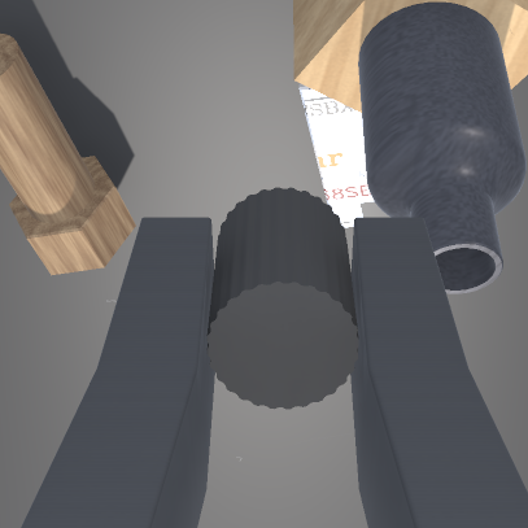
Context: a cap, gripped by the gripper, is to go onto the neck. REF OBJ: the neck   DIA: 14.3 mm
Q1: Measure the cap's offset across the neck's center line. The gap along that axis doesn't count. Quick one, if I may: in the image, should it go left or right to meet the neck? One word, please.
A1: right
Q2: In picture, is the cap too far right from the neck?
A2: No
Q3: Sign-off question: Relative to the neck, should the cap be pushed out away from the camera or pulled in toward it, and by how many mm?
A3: Out away from the camera, 17.8 mm
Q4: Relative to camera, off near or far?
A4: Near
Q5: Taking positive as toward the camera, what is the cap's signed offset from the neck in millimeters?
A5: +17.8 mm
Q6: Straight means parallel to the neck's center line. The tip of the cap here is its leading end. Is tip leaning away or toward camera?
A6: away
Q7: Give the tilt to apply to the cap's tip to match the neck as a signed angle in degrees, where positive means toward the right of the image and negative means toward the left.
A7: +2.8°
